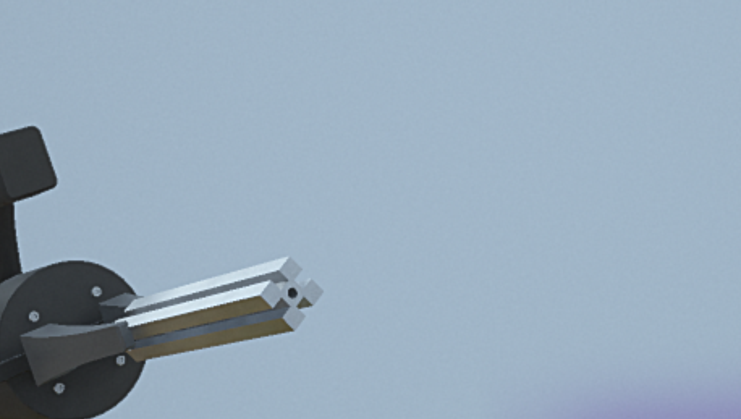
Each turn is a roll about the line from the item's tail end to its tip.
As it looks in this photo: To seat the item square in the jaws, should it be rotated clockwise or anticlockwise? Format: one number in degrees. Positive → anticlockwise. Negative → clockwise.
-26.4

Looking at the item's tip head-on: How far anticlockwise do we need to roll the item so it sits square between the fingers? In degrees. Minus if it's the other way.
-26.4

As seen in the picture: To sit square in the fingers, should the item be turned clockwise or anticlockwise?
Clockwise
